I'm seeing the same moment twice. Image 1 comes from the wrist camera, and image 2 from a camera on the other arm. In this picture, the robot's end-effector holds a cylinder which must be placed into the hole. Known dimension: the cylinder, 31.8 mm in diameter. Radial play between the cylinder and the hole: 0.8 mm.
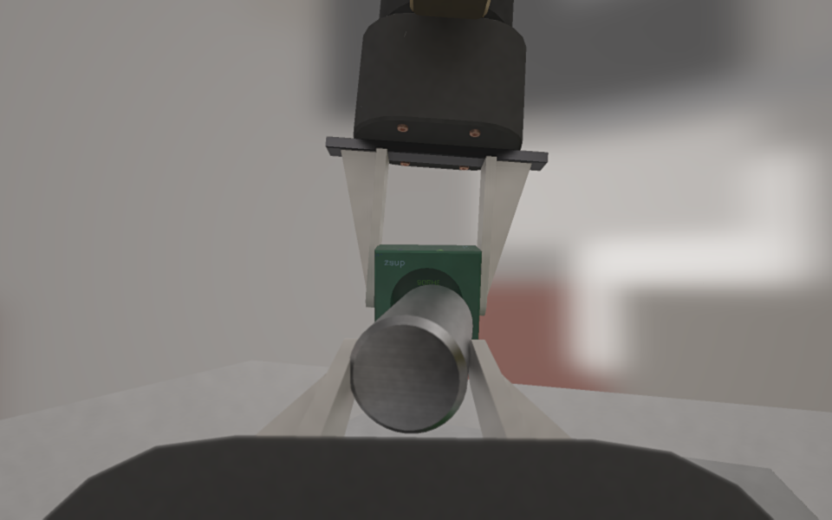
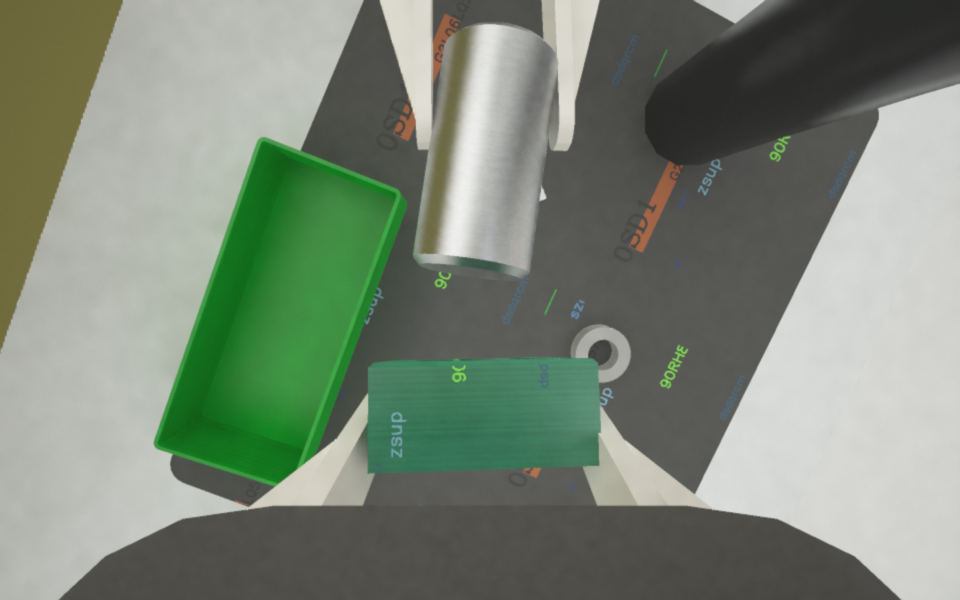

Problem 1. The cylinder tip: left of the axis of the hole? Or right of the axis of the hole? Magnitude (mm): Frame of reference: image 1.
1.8 mm right
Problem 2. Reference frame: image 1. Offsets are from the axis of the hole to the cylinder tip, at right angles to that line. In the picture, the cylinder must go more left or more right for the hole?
More left
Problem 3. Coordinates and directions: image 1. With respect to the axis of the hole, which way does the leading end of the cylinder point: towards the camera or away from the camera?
Away
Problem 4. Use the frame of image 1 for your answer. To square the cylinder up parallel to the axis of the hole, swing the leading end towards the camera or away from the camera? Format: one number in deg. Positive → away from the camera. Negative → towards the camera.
-6
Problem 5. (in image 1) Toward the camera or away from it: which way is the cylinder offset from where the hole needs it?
Away
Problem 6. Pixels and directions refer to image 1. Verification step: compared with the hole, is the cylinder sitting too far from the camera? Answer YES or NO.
YES
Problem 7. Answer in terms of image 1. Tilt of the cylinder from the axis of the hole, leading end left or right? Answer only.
Right
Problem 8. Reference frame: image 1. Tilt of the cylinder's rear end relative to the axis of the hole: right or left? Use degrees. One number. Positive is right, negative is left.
-8
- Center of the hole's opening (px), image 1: (426, 303)
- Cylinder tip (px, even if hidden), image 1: (432, 323)
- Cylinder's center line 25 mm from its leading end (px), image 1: (424, 339)
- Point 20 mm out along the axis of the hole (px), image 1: (427, 316)
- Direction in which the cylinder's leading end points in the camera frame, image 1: [0.16, -0.08, 0.98]
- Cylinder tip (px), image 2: (470, 272)
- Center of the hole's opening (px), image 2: (479, 359)
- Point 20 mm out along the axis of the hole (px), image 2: (477, 283)
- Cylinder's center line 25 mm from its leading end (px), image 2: (483, 182)
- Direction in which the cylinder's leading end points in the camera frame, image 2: [-0.14, 0.99, -0.04]
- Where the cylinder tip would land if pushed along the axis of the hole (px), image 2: (471, 359)
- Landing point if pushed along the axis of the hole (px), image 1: (430, 307)
